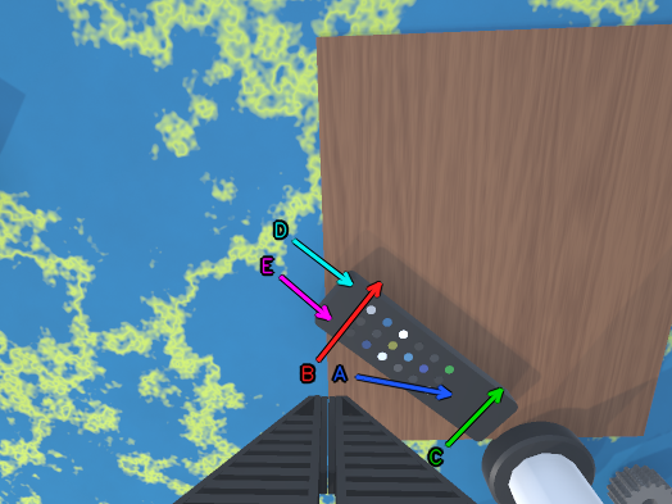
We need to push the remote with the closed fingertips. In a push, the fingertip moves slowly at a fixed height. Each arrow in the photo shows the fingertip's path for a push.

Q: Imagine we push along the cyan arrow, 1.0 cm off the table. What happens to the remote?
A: It slides along with almost no turn.
